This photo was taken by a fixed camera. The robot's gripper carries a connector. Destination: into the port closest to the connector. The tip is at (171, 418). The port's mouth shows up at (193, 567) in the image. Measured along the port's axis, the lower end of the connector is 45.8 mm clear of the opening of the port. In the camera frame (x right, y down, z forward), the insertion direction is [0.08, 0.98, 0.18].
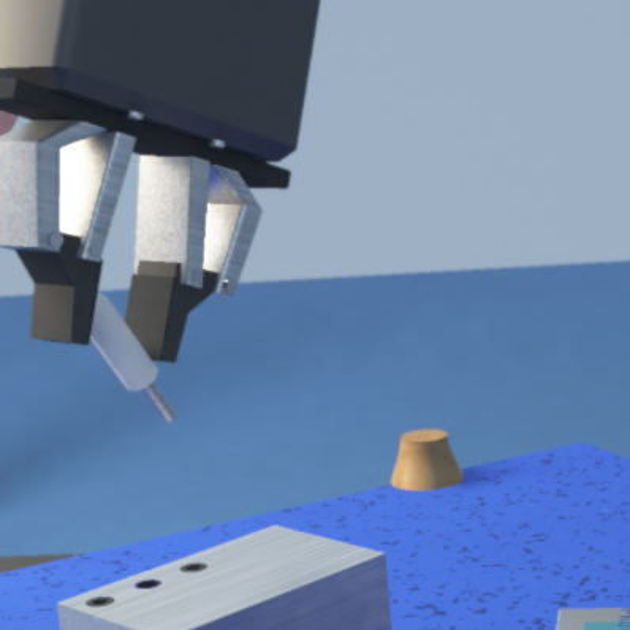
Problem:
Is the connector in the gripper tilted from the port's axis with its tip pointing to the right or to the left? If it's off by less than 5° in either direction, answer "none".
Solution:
Right

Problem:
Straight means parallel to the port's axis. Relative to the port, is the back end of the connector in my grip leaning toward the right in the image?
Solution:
No

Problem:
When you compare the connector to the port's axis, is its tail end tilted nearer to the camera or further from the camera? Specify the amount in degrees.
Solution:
25° nearer

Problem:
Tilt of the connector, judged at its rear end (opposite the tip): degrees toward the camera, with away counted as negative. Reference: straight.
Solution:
25°

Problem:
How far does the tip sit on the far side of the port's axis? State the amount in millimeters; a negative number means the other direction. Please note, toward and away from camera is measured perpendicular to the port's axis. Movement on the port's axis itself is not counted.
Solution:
4.9
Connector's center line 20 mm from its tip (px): (138, 373)
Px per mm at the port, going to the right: 3.3
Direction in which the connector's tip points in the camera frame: [0.43, 0.71, 0.56]
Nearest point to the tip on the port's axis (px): (178, 421)
